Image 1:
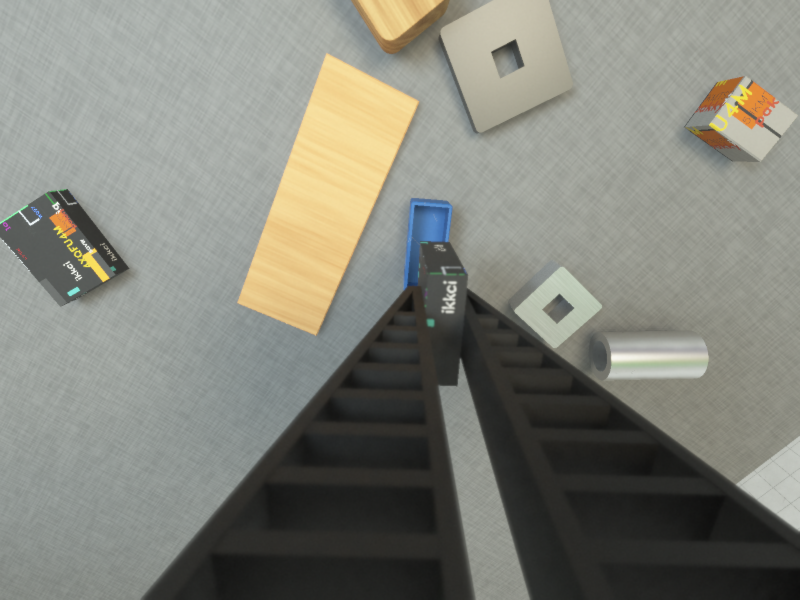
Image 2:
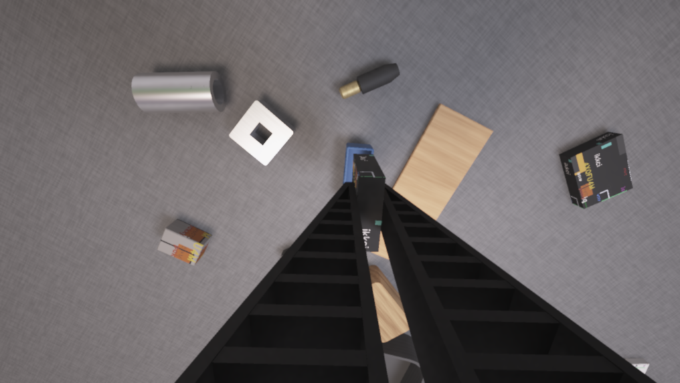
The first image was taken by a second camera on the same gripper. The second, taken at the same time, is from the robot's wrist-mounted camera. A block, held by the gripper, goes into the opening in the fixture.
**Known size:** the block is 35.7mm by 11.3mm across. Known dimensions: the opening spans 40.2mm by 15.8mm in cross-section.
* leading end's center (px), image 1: (431, 285)
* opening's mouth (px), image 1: (427, 250)
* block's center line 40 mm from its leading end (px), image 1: (441, 326)
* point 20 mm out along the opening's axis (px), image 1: (430, 260)
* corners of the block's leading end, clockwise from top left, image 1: (420, 240), (449, 241), (443, 327), (415, 326)
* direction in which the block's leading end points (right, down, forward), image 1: [0.00, -0.34, 0.94]
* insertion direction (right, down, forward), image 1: [0.00, -0.34, 0.94]
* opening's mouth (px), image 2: (357, 177)
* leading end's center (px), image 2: (361, 183)
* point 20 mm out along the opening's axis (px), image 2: (359, 186)
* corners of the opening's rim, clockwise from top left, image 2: (348, 148), (371, 150), (365, 204), (343, 203)
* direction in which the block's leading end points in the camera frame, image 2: [0.00, -0.34, 0.94]
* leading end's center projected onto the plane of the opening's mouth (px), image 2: (357, 168)
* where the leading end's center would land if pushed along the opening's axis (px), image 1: (426, 263)
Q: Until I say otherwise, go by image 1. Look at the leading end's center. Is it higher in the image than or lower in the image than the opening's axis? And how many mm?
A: lower, 7 mm
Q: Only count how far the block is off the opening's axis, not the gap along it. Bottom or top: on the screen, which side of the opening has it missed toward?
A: bottom
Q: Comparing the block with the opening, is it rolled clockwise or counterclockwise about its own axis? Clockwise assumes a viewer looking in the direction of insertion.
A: counterclockwise
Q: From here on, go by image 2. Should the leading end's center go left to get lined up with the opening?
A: yes
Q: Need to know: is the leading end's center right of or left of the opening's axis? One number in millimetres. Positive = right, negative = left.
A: +2
